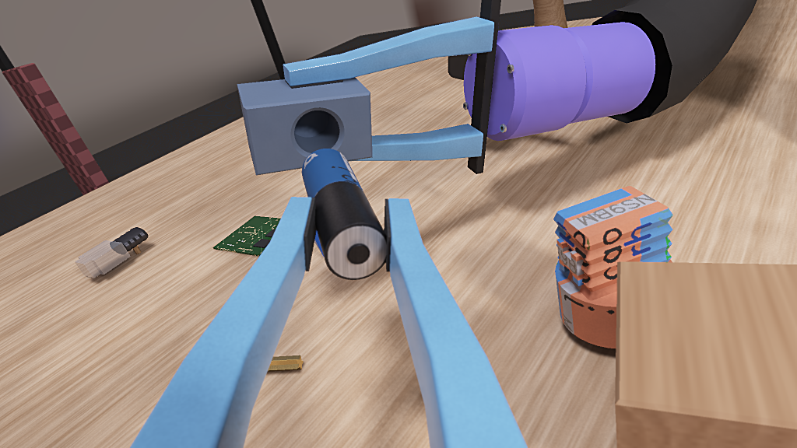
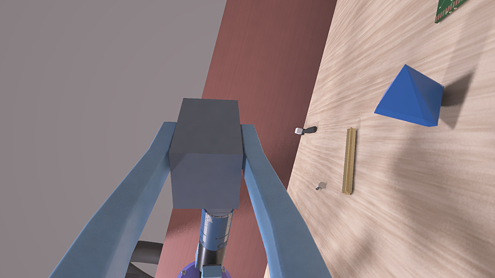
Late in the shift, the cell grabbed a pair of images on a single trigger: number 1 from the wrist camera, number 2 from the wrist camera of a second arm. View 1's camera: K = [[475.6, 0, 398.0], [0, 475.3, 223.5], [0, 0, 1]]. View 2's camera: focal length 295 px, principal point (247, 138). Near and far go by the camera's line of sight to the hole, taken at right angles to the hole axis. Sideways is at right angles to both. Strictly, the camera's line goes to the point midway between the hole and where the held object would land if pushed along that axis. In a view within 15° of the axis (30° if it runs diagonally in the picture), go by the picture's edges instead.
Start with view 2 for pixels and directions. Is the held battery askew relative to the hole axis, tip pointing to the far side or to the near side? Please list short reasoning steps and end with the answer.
Tip at (218, 204)
50 mm back along its center line: (212, 248)
If it were straight, that would be at (216, 252)
The difference has a component of 4.2 px to the far side
At about 1.14 px/mm, that's 4.2 / 1.14 = 3.7 mm
Its tail end leans asin(3.7 / 50) = 4° that way, so its tip points to the near side
=> near side
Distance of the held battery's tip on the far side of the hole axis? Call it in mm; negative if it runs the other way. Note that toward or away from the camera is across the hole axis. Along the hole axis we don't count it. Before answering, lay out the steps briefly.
View 2: tip at (218, 204), hole at (208, 177)
View 1: tip at (325, 171), hole at (318, 134)
Let g be the gap along the axis, d the offset away from view 2's camera, and s the offset to the right in view 2
s ≈ 6.9 mm
In view 2 it looks 18.2 mm out along the axis: 0.76 g - 0.65 d + 0.02 s = 18.2
In view 1 it looks -5.2 mm across the axis (right is positive): -0.92 d - 0.4 s = -5.2
Solving: g = 26.0 mm, d = 2.7 mm
=> 2.7
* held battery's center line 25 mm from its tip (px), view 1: (335, 194)
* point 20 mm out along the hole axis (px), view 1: (327, 150)
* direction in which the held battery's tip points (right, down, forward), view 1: [-0.27, -0.46, 0.84]
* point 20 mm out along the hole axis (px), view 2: (208, 201)
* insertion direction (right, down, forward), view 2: [0.08, -0.84, -0.54]
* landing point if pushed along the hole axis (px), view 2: (219, 174)
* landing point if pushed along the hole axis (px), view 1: (313, 148)
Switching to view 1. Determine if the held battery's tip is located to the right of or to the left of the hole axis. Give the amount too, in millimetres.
left, 5.1 mm
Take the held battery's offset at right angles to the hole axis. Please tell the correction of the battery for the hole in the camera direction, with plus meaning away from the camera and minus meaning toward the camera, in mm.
-5.4 mm
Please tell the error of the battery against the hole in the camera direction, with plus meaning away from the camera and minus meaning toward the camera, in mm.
+5.4 mm
